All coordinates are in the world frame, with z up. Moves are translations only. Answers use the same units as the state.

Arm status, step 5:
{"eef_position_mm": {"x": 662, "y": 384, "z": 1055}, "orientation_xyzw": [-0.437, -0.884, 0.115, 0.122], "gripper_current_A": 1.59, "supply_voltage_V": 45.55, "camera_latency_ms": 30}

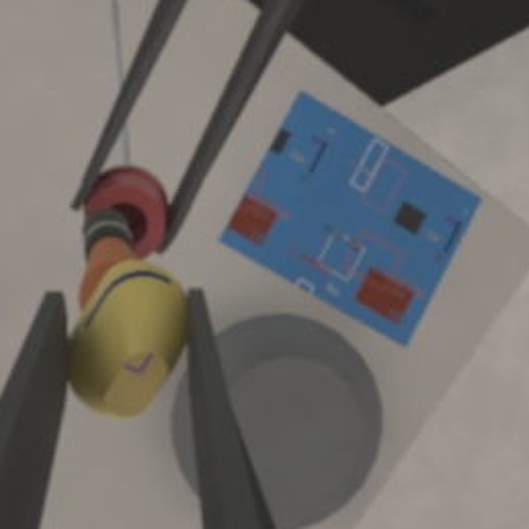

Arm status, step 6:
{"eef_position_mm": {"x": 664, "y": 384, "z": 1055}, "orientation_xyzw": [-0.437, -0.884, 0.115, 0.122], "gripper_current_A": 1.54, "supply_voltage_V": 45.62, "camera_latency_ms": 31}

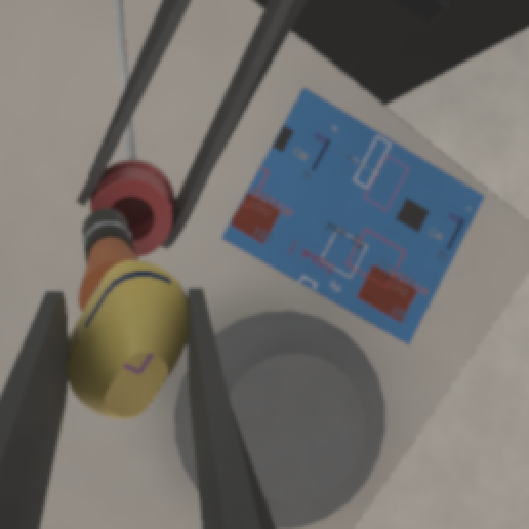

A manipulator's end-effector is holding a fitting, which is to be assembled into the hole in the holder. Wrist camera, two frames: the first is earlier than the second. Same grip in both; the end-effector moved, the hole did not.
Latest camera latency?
31 ms
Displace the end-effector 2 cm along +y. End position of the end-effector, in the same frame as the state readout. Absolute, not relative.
{"x": 664, "y": 404, "z": 1055}
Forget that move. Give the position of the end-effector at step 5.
{"x": 662, "y": 384, "z": 1055}
